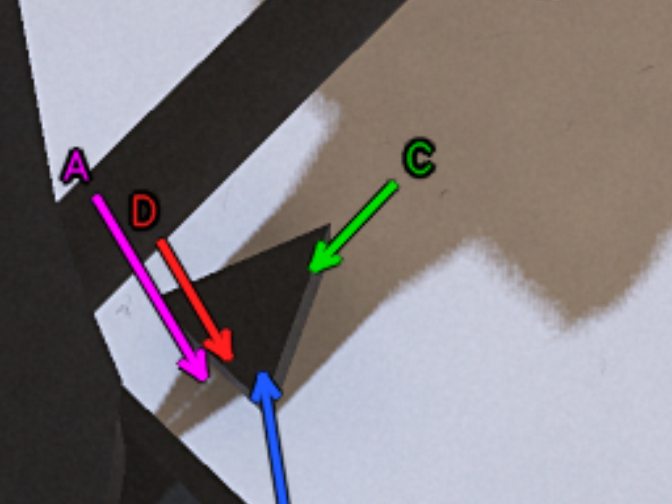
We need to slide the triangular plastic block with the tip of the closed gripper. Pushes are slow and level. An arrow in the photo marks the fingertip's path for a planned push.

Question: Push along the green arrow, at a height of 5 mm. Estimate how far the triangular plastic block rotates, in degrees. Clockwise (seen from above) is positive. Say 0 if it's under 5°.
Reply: 0
